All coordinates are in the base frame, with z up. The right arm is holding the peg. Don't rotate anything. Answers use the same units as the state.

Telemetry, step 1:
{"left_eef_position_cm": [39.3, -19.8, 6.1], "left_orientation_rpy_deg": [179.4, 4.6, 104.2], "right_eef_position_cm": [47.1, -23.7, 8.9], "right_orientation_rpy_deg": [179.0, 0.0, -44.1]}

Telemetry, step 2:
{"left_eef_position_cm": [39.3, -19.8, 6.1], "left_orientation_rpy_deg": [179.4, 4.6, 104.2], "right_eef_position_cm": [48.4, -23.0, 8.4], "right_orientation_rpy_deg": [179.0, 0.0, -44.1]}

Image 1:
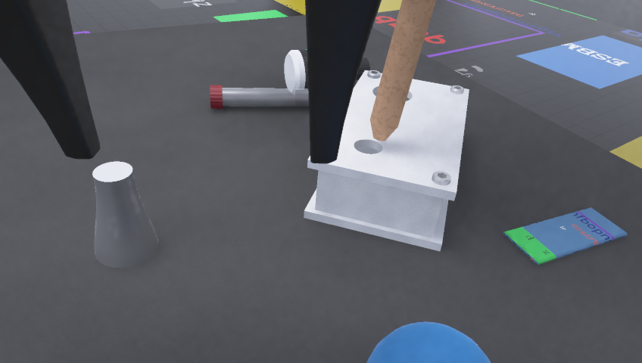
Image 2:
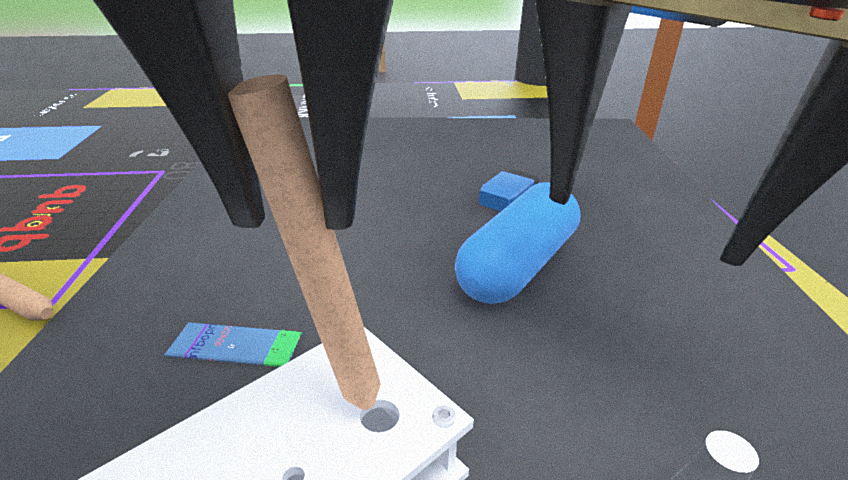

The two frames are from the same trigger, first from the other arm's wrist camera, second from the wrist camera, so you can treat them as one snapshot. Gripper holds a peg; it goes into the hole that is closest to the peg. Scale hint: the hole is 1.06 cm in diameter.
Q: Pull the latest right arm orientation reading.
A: [179.0, 0.0, -44.1]

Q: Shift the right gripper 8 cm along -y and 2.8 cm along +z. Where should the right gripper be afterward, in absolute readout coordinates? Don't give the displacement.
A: [48.4, -31.0, 11.2]

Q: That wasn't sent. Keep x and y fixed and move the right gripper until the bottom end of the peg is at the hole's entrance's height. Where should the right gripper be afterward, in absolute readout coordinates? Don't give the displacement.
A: [48.4, -23.0, 8.1]
